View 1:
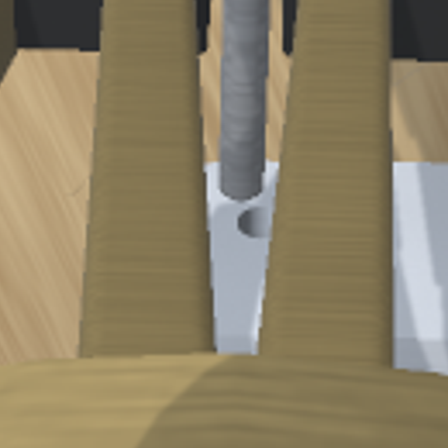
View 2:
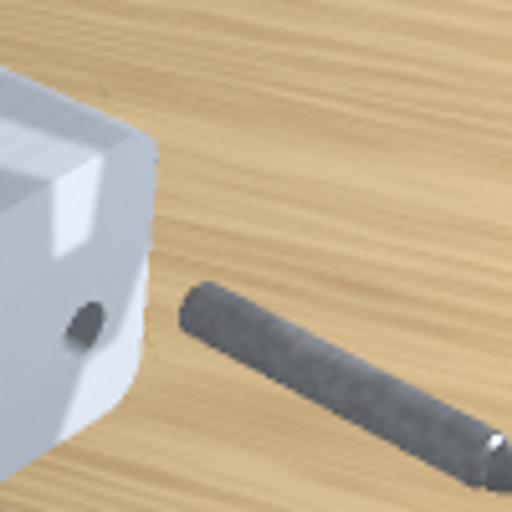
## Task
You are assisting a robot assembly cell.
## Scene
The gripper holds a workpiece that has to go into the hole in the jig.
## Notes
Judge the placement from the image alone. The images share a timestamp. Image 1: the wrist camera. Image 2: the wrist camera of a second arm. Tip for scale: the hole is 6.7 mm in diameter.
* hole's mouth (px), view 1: x=260, y=222
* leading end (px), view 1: x=241, y=189
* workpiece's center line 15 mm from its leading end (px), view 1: x=243, y=94
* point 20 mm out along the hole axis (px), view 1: x=261, y=103
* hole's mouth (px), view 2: x=83, y=330
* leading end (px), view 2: x=193, y=304
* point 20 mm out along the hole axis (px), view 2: x=234, y=408
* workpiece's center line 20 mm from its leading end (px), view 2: x=351, y=388
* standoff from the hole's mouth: 11.9 mm
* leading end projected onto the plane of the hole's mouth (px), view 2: x=104, y=259
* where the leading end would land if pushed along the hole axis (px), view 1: x=241, y=260

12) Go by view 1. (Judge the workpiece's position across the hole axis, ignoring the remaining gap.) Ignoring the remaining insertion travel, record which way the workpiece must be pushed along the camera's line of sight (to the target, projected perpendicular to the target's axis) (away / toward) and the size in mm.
Away, 7.7 mm

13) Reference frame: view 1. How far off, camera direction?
7.7 mm too close to the camera.

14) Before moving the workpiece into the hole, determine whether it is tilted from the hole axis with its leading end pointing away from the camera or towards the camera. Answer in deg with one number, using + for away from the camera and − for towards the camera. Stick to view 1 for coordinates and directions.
0

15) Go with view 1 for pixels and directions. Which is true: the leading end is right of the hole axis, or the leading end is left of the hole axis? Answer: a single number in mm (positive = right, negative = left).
-2.7

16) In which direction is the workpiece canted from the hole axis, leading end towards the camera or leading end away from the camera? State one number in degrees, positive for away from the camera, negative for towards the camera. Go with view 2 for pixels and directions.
1
